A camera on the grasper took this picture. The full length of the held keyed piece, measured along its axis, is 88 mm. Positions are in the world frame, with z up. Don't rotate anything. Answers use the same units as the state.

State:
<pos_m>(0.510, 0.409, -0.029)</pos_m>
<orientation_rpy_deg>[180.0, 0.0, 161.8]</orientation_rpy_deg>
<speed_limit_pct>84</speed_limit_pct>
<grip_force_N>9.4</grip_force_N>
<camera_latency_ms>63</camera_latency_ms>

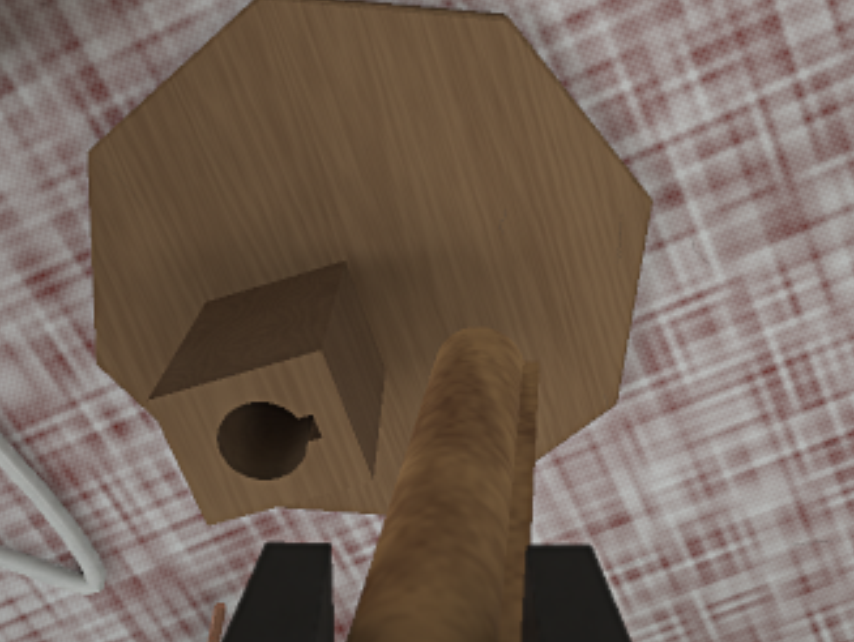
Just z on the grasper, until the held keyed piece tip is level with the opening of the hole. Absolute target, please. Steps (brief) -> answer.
Now at (0.510, 0.409, -0.029)
Move by (0.000, 0.000, -0.005)
x: 0.510 + 0.000 = 0.510
y: 0.409 + 0.000 = 0.409
z: -0.029 - 0.005 = -0.034
Answer: (0.510, 0.409, -0.034)
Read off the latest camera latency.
63 ms
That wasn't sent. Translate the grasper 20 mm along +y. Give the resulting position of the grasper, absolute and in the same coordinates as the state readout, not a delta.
(0.510, 0.429, -0.029)
